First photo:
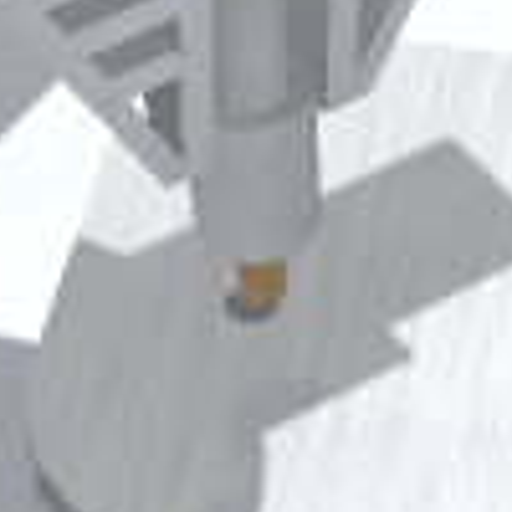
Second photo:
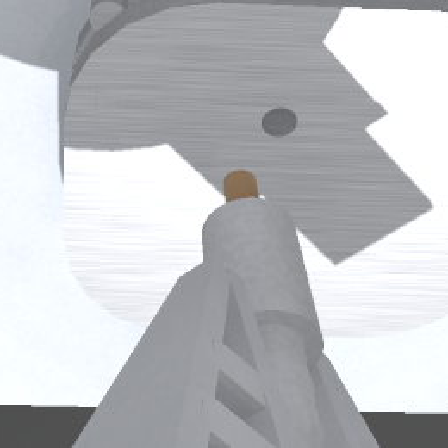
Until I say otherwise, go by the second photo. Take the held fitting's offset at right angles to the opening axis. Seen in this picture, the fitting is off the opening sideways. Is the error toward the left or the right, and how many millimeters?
Toward the left, 6.7 mm
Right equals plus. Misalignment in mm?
-6.7 mm
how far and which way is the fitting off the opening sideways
6.7 mm left
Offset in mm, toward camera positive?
-1.0 mm
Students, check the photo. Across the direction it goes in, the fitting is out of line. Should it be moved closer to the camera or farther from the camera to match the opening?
Closer
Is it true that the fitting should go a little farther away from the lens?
No
